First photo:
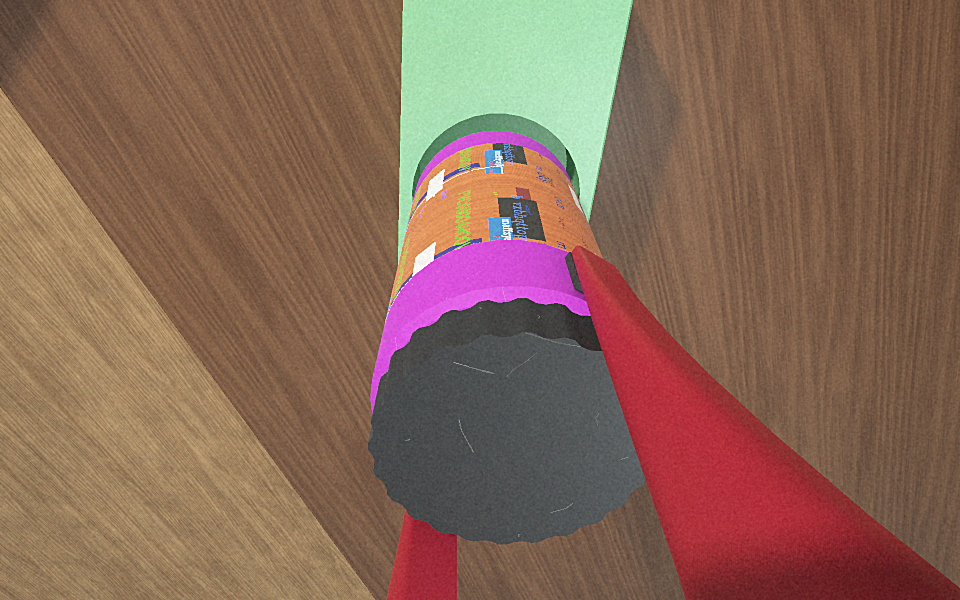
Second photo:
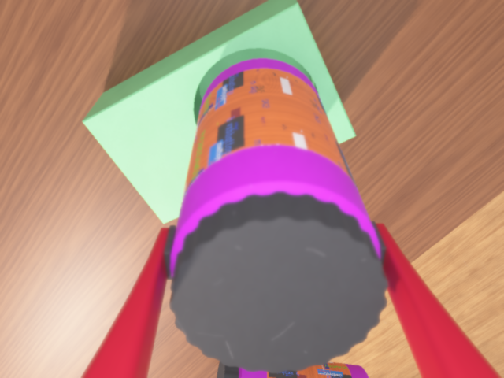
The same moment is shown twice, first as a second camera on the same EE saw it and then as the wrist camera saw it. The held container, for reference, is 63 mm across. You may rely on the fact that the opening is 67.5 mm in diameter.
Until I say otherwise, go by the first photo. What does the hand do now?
It's lined up and straight, so slide it straight in.
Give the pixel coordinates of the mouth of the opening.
[496, 198]
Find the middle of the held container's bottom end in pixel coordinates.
[494, 209]
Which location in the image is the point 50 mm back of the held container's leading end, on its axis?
[499, 270]
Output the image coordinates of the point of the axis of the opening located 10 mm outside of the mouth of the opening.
[496, 208]
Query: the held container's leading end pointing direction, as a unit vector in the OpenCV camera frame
[-0.01, -0.52, 0.85]
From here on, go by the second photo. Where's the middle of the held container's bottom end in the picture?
[260, 117]
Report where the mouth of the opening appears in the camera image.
[256, 112]
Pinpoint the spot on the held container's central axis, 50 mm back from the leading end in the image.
[265, 164]
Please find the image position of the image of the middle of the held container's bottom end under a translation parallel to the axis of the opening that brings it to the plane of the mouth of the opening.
[260, 112]
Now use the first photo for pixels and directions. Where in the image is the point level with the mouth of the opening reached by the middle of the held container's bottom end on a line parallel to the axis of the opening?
[493, 202]
